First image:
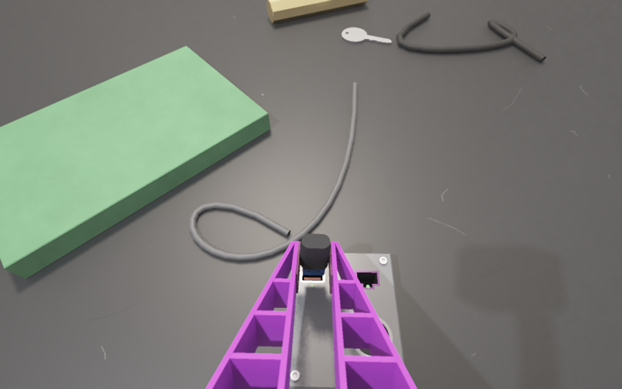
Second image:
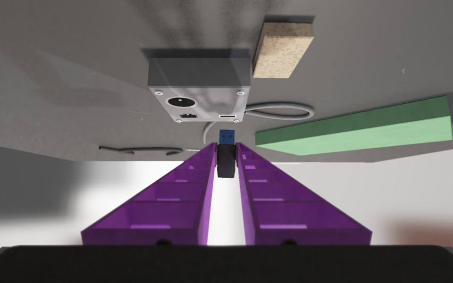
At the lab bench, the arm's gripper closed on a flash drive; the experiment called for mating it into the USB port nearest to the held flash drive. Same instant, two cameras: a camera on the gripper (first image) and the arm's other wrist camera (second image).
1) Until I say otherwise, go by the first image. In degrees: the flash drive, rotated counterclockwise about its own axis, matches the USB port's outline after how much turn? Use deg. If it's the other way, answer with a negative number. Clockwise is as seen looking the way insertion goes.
0
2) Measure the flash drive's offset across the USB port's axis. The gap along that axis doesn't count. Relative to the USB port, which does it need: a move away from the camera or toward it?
away
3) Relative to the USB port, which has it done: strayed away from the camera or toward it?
toward
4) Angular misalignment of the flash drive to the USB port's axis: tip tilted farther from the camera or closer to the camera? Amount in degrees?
0 degrees
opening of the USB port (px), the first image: [312, 276]
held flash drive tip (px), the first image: [313, 271]
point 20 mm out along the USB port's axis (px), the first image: [312, 263]
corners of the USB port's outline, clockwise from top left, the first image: [302, 272], [323, 273], [323, 281], [301, 280]
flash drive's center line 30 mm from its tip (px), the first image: [315, 248]
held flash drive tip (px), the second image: [227, 130]
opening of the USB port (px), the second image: [227, 116]
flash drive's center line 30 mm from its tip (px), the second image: [226, 167]
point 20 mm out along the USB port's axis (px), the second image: [227, 140]
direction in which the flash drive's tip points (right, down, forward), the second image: [0.03, -0.98, 0.20]
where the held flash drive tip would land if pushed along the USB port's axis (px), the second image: [227, 115]
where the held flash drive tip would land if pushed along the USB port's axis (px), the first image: [313, 278]
